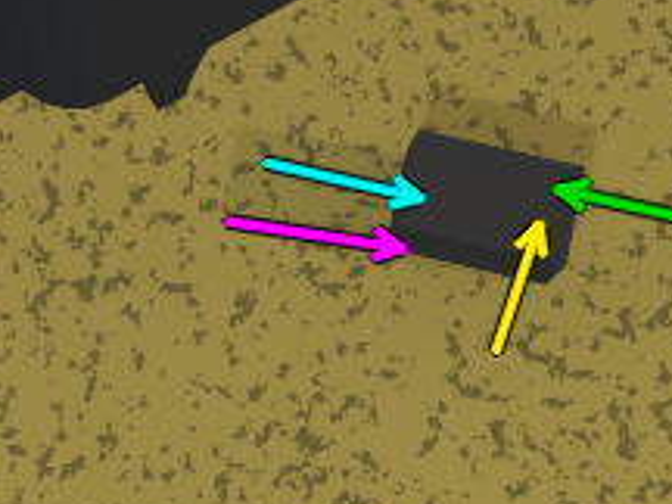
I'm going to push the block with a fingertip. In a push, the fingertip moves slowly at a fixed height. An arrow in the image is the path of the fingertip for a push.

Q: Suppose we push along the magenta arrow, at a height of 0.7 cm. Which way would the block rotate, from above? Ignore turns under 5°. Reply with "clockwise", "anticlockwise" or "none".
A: anticlockwise
